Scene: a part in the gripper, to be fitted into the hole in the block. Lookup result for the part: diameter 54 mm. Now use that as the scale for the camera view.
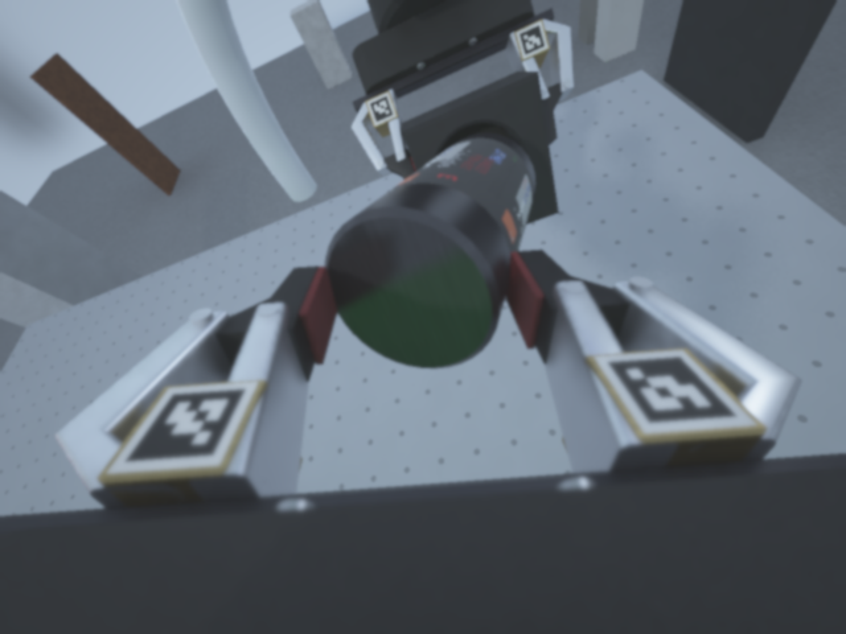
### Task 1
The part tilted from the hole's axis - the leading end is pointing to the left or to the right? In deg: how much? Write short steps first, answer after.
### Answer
Leading end at [484, 187]
50 mm back along its center line: [462, 219]
If it were straight, that would be at [506, 220]
The difference has a component of 42.5 px to the left
At about 2.3 px/mm, that's 42.5 / 2.3 = 18.5 mm
Its back end leans asin(18.5 / 50) = 22° that way, so its leading end points to the right
So: 22° right

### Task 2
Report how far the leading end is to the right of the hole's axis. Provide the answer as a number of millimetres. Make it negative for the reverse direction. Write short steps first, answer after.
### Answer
Leading end at [484, 187], hole at [479, 176]
Gap along the axis ≈ 32.8 mm
Pushed straight in, it lands at [474, 172]
Its miss has a component of 5.6 px to the left
Scale that way ≈ 1.59 px/mm
Offset = 5.6 / 1.59 = 3.5 mm
So: -3.5

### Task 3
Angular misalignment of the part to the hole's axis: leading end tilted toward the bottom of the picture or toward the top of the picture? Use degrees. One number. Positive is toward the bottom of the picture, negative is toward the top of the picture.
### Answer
-1

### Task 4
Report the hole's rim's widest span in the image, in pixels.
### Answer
101

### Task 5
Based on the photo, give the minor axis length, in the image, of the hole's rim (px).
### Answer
89

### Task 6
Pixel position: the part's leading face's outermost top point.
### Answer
[489, 136]

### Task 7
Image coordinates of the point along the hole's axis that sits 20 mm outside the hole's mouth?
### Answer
[485, 185]

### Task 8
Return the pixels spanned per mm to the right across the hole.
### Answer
1.6
